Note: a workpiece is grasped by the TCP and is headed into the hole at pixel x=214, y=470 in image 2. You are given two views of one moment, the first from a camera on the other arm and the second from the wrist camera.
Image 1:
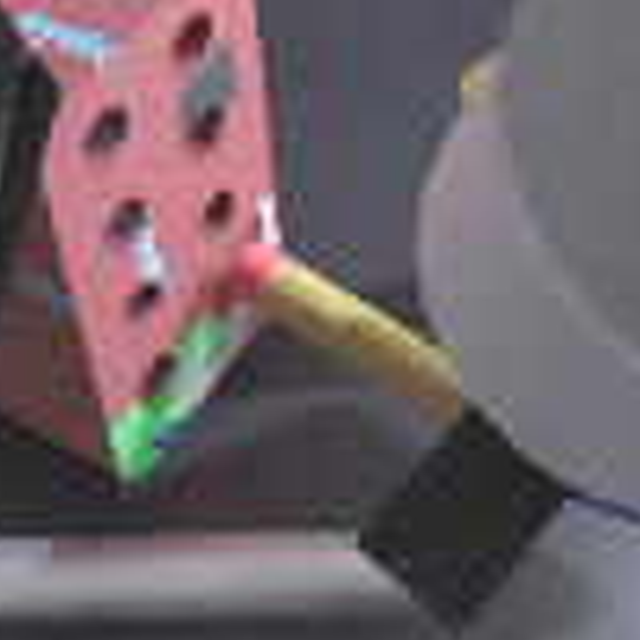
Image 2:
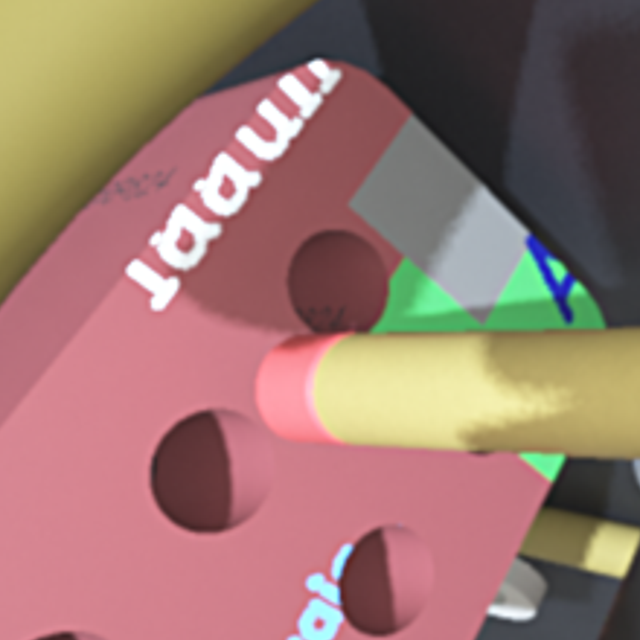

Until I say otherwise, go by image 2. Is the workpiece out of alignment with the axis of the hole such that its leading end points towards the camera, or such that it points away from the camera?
Towards
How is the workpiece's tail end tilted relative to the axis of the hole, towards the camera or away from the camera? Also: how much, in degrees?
4° away
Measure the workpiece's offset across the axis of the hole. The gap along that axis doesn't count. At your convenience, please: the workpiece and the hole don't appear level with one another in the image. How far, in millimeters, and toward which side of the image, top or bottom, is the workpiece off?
Toward the top, 8 mm
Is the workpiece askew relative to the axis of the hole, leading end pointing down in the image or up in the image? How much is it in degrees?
2° up
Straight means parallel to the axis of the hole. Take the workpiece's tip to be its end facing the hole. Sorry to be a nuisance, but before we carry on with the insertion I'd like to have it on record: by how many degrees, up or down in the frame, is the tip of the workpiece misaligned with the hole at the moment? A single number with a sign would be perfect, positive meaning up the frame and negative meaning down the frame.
+2°
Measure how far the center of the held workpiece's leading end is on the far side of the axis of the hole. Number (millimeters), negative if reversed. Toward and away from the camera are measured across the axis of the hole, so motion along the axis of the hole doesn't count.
5
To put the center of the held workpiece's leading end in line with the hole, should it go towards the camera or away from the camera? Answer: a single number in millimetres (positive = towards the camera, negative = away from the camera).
5
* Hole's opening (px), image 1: (215, 219)
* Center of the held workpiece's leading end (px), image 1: (239, 263)
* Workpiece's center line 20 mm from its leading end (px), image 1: (331, 319)
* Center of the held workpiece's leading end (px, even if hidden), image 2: (300, 387)
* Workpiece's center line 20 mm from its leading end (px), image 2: (453, 390)
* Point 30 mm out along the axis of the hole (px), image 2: (426, 476)
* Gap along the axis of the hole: 4 mm
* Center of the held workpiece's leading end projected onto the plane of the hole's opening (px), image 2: (274, 388)
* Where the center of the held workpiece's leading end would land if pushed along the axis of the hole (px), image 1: (219, 252)
